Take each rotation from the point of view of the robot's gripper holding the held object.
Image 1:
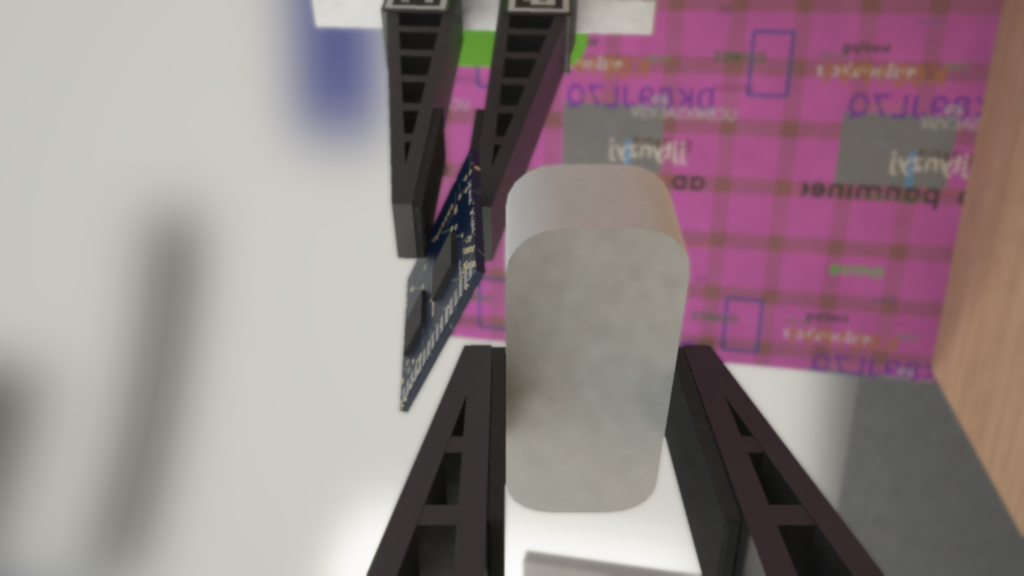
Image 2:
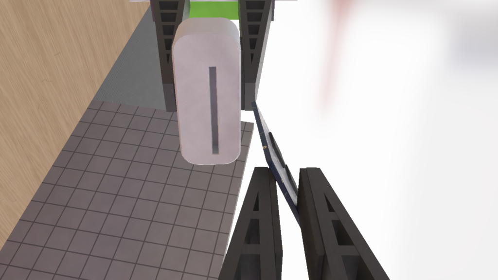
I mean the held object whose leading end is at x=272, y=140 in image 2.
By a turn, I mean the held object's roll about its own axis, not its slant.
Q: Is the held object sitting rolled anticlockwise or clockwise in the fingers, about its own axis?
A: Anticlockwise
